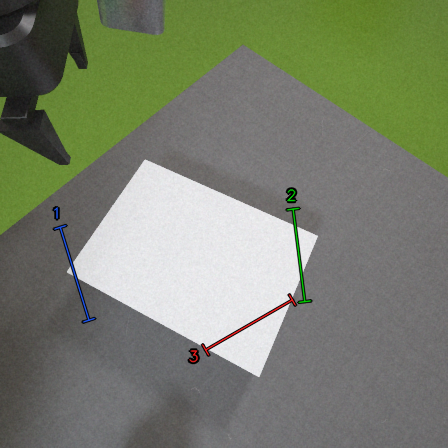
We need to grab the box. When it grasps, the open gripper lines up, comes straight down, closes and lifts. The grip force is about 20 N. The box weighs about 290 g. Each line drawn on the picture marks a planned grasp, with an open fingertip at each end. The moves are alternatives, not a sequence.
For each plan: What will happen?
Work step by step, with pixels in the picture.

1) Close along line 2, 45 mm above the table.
Open fingertips: (293, 209) and (304, 301)
Way in: clear.
The fingers overlap it by 10 mm from their tips.
They meet a corner or a slope.
That's too steep for friction to hold.
Answer: It slips out as the fingers close.

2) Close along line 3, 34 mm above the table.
Open fingertips: (205, 349) and (292, 299)
Way in: a finger hits the box at (201, 345).
Answer: A finger hits the box on the way in.
